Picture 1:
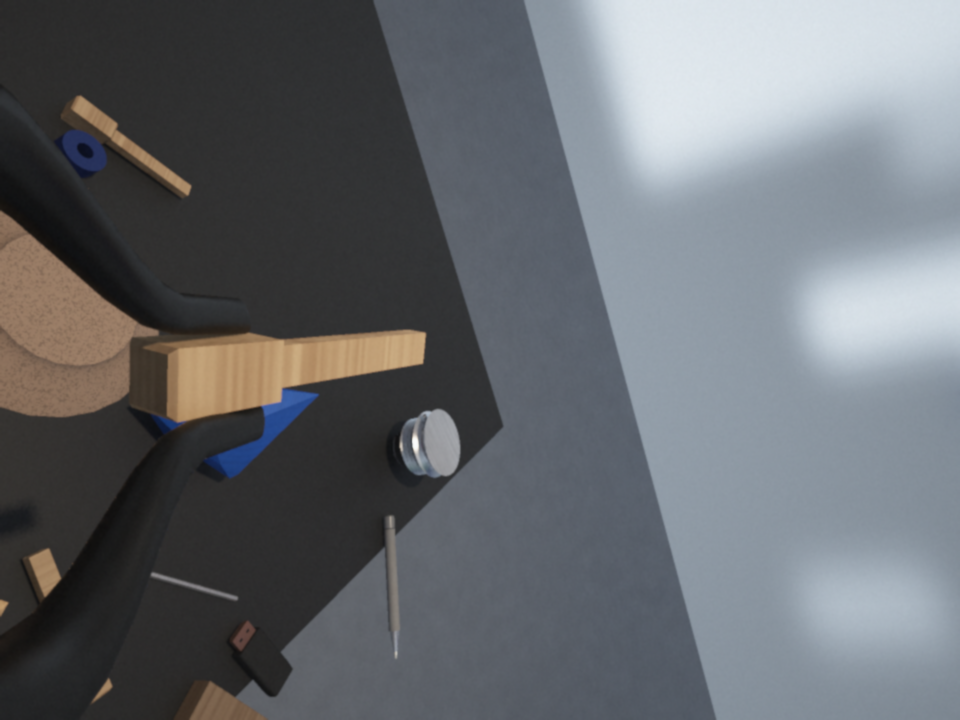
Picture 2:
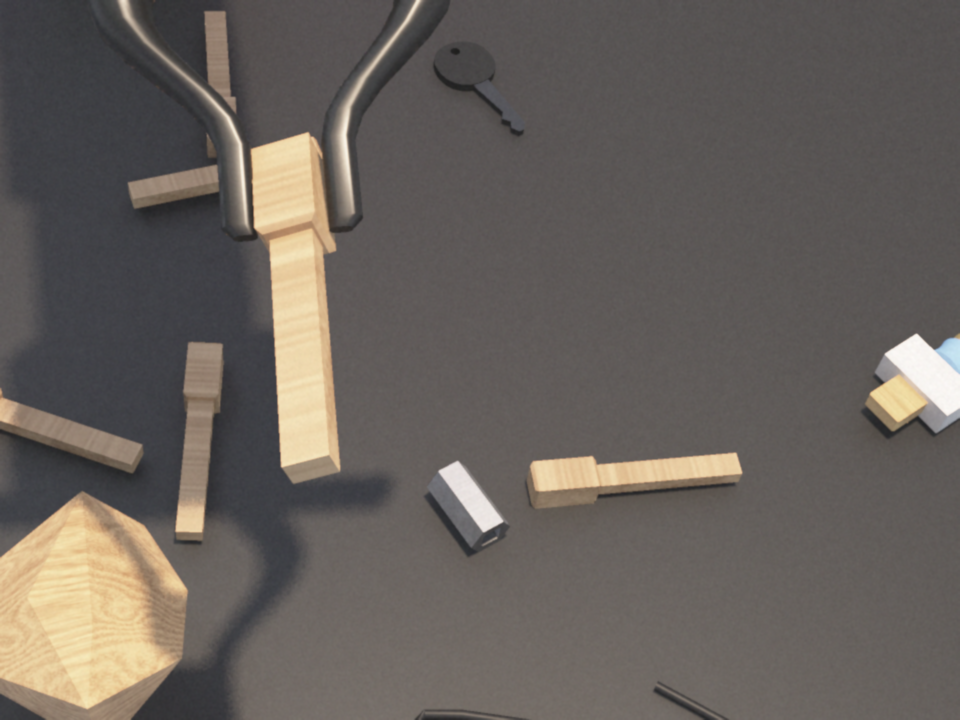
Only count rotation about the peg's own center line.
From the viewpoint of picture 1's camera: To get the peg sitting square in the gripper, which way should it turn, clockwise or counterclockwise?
Counterclockwise
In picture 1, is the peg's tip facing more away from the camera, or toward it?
Away
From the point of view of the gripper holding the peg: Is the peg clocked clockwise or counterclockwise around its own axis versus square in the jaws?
Clockwise
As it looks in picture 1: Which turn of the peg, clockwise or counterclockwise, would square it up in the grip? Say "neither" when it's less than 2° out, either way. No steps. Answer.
Counterclockwise
